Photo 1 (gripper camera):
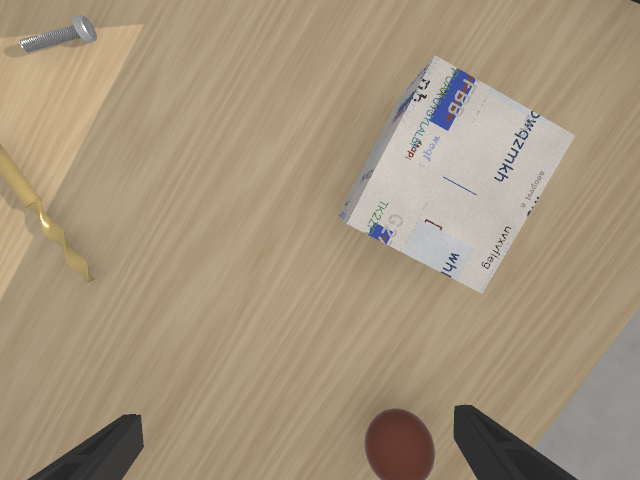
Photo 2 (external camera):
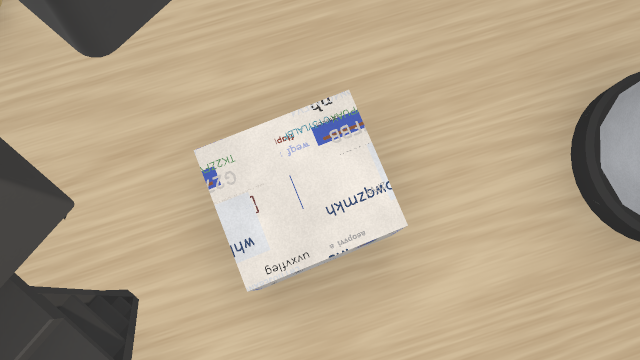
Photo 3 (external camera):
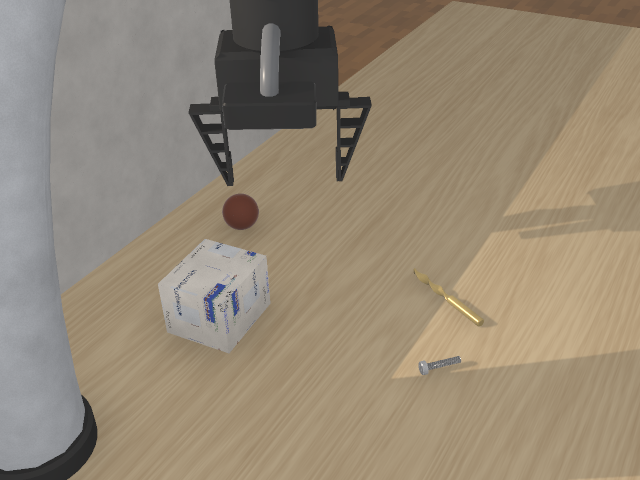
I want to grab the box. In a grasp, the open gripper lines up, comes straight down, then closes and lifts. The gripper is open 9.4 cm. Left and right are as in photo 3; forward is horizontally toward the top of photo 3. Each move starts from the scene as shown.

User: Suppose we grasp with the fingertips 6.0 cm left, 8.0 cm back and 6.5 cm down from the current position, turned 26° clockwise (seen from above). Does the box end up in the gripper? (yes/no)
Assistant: yes

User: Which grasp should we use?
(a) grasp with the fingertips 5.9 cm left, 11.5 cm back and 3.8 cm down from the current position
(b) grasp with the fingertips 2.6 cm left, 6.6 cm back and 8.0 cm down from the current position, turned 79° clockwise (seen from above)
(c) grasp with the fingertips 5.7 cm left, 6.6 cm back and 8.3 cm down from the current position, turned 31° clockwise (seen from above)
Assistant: (c)

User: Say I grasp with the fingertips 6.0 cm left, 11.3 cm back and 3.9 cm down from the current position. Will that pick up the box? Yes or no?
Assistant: No

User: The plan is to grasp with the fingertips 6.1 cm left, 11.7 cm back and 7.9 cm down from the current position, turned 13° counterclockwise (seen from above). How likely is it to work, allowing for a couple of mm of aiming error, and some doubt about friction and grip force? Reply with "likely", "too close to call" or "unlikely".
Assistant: unlikely

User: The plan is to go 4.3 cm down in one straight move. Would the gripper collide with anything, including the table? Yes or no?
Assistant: No

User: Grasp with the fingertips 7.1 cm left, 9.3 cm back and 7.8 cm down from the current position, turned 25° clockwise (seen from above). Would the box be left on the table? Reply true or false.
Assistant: false
